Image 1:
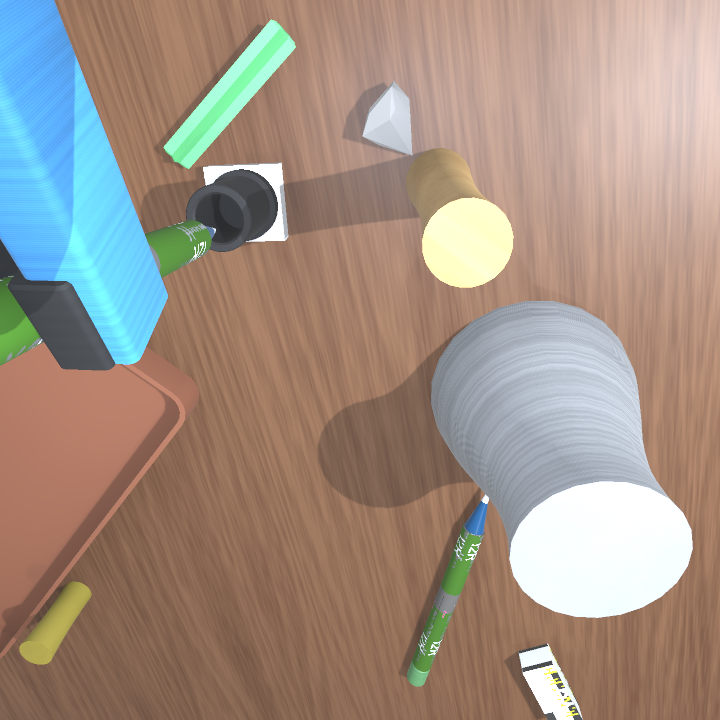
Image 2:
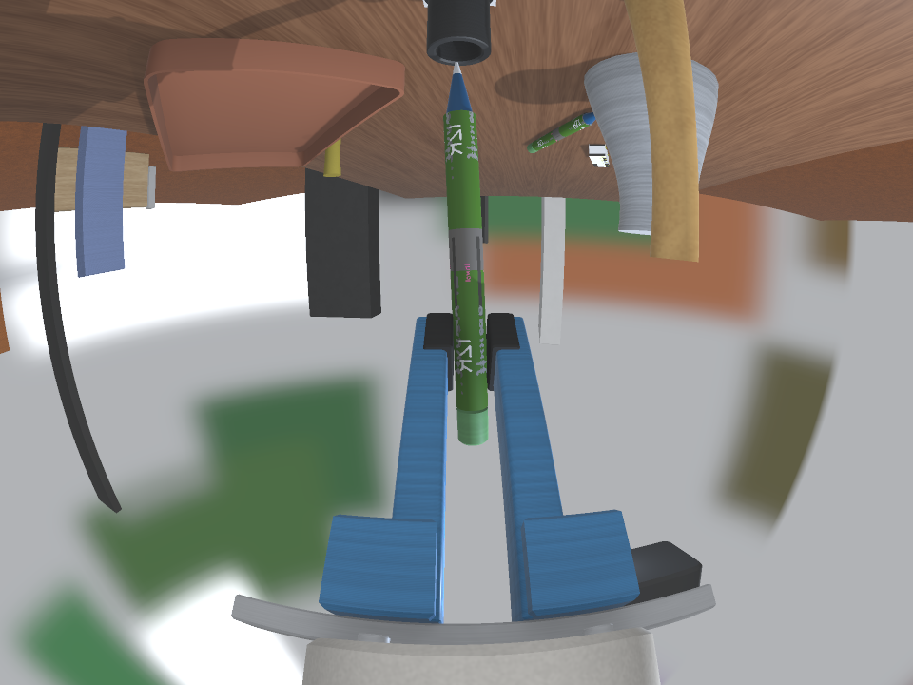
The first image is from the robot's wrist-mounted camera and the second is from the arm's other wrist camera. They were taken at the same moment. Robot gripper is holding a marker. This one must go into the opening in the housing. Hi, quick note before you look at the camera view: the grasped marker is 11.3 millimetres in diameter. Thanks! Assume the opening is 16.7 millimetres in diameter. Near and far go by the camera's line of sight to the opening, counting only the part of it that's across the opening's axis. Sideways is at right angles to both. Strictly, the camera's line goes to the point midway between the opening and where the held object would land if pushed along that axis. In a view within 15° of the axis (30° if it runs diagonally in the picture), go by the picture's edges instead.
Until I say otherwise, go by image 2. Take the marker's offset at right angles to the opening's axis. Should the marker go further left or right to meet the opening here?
right

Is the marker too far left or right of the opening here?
left

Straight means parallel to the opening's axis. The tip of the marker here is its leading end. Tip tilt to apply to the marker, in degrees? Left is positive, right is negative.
-3°

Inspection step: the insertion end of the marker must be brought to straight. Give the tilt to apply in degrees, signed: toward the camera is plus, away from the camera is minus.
4°

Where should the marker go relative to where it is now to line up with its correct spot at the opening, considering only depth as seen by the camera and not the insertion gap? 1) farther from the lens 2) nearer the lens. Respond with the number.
2
